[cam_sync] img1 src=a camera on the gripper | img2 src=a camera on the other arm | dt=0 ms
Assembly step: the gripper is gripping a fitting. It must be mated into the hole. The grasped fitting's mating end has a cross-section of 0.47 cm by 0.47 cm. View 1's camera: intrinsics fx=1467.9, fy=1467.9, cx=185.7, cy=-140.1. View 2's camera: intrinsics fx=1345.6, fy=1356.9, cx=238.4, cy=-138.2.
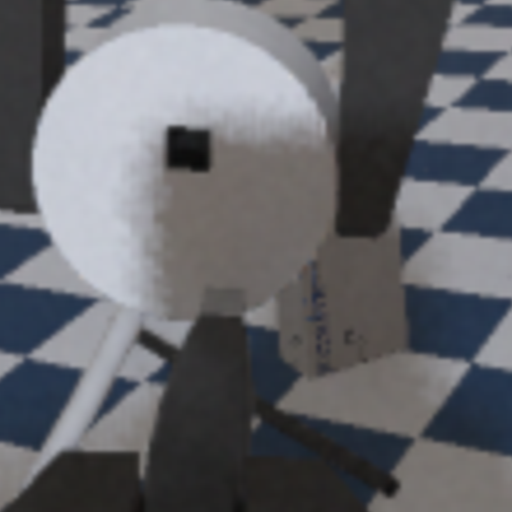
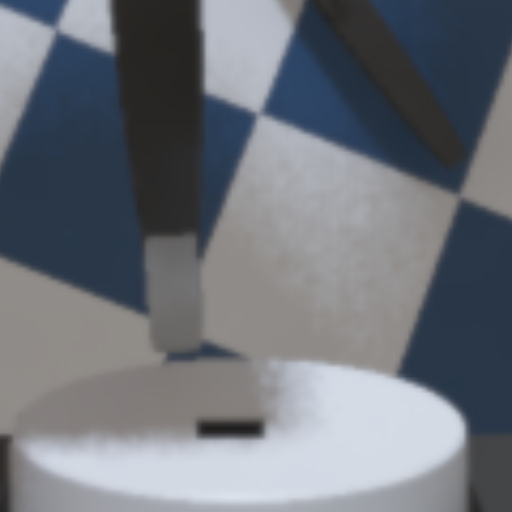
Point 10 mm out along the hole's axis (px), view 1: (176, 177)
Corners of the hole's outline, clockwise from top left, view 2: (197, 418), (263, 418), (264, 439), (195, 439)

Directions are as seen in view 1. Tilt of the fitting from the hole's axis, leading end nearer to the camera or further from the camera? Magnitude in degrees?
7° further
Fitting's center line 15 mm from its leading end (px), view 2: (168, 181)
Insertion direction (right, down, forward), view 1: [0.14, -0.13, 0.98]
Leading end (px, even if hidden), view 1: (224, 305)
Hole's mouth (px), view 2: (230, 429)
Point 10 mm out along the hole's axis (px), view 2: (230, 297)
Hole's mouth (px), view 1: (188, 148)
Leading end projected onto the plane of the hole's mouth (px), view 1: (226, 297)
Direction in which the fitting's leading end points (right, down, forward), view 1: [0.07, -0.02, 1.00]

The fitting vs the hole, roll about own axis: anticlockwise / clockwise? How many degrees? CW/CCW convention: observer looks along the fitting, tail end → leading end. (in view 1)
Hard to tell from this view: somewhere between 23° clockwise and 6° anticlockwise. A closer look or another angle would help.
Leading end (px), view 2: (178, 344)

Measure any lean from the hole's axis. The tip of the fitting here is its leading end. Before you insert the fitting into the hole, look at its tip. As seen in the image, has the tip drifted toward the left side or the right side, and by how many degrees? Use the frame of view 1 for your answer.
The left side, 2 degrees

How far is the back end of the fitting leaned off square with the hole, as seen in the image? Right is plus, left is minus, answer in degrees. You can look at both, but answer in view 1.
2°
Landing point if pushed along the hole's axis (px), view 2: (178, 368)

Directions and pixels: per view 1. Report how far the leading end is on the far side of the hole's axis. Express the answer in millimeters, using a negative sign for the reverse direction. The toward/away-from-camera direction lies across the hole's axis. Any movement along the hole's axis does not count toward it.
+16
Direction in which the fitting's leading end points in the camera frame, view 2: [0.06, 1.00, 0.00]

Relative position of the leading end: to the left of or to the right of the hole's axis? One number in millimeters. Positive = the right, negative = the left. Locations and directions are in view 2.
-4

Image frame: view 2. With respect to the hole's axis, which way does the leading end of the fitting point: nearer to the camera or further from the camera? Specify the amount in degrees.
6° further
